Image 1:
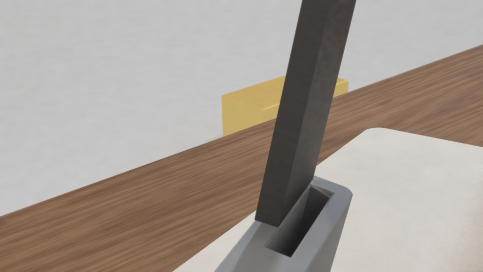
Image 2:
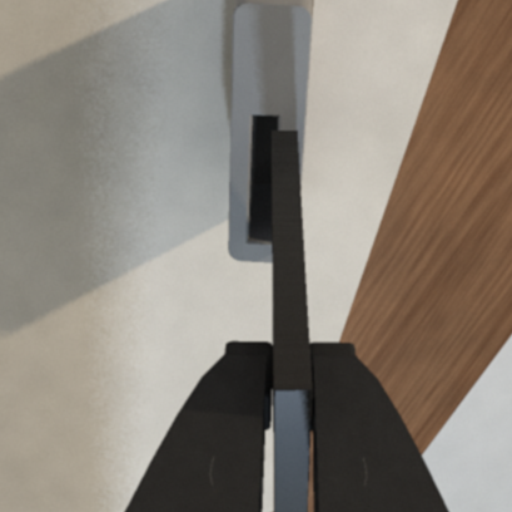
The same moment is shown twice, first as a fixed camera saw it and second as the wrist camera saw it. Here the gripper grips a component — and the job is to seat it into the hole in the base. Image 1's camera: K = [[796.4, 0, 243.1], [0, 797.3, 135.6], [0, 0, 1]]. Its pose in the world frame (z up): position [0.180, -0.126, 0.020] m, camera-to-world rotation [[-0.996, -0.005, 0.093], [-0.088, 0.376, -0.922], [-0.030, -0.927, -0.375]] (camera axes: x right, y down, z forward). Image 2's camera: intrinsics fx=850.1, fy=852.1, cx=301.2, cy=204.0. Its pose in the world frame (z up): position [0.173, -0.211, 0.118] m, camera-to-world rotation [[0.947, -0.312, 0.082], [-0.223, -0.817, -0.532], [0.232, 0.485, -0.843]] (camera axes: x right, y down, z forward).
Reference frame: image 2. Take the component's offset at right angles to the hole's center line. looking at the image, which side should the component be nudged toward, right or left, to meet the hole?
left
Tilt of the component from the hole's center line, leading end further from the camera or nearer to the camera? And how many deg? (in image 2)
6° nearer
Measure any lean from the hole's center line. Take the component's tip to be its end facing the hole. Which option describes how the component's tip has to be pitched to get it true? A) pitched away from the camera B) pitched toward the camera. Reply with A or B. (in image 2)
A
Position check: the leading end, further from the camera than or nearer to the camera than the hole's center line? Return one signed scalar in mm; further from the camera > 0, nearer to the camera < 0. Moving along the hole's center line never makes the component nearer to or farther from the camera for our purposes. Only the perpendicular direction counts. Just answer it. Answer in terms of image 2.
1
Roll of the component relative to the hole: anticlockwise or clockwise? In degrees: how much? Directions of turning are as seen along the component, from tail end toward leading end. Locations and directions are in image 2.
2° anticlockwise
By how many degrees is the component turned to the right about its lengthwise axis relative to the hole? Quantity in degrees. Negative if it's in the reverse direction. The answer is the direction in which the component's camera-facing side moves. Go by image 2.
-2
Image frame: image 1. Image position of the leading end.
(285, 198)
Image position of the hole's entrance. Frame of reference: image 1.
(301, 217)
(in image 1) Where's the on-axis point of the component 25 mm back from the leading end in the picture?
(304, 117)
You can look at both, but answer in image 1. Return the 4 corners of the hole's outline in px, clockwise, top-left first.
(310, 185), (332, 193), (291, 256), (266, 246)
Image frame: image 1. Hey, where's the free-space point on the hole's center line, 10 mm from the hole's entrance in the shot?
(309, 188)
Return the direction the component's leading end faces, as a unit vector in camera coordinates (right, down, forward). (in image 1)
[-0.19, 0.92, 0.35]
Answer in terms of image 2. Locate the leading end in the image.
(284, 192)
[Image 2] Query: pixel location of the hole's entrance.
(262, 181)
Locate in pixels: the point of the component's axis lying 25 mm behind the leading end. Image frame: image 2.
(285, 248)
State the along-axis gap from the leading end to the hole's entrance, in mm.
4
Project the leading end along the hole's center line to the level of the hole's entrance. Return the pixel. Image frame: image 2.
(284, 185)
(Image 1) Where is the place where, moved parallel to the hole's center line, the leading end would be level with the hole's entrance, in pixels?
(283, 209)
